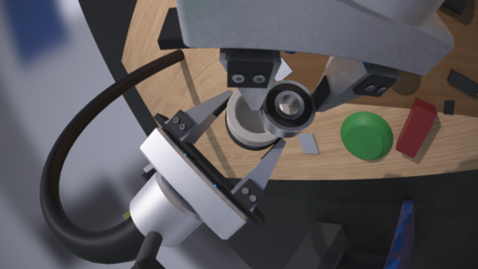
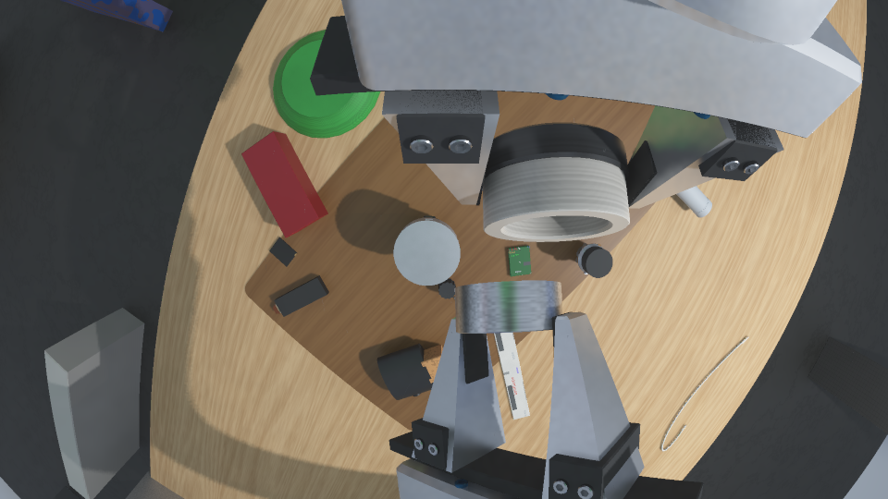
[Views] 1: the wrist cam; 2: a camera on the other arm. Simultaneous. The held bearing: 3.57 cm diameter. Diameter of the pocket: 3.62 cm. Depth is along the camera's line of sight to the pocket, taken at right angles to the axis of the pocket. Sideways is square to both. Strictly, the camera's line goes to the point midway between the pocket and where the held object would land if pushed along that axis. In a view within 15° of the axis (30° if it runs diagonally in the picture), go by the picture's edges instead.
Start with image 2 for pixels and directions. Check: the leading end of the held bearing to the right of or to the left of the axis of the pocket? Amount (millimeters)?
17.2 mm left
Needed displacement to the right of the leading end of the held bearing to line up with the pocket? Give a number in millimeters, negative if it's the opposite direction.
17.2
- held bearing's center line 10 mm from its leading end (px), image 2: (509, 316)
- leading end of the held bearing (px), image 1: (284, 112)
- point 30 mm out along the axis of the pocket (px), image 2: (559, 318)
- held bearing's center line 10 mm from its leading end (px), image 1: (287, 107)
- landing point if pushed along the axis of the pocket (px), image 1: (278, 121)
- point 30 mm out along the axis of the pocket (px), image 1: (265, 93)
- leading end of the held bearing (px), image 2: (507, 286)
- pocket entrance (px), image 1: (259, 110)
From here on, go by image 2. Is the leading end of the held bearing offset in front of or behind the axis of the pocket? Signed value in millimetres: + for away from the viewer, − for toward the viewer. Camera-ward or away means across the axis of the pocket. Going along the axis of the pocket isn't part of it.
0.2
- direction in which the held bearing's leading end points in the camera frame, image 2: [-0.02, -0.98, 0.19]
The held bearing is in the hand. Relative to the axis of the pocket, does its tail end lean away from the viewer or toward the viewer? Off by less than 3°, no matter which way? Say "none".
none
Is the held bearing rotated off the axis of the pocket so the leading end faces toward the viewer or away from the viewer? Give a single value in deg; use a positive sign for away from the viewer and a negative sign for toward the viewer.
2
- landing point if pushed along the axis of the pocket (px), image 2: (506, 231)
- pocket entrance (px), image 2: (556, 229)
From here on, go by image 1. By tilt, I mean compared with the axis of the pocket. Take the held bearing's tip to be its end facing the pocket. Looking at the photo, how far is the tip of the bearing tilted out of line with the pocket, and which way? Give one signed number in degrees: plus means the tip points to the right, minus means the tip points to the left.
2°
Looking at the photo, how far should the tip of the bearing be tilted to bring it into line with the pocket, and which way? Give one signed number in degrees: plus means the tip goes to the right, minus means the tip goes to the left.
-2°
